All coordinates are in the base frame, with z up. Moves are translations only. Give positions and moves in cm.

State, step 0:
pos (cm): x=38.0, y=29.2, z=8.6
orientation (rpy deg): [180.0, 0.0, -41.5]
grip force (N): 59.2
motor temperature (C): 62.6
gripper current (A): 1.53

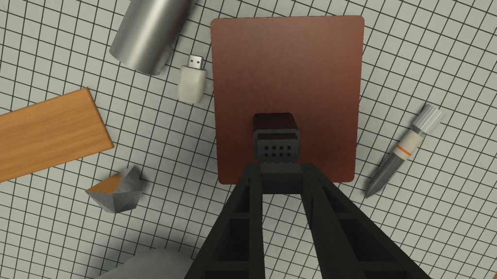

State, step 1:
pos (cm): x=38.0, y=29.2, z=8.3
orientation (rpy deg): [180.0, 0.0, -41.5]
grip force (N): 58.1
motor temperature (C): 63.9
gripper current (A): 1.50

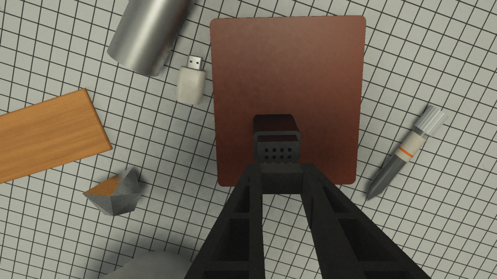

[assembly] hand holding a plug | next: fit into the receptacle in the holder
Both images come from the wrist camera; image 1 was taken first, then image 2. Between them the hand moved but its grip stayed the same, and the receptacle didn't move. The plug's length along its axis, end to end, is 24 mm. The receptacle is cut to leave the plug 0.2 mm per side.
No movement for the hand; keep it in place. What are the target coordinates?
x=38.0, y=29.2, z=8.3
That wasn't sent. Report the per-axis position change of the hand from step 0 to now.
x=0.0, y=0.0, z=-0.3
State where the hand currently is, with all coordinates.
x=38.0, y=29.2, z=8.3
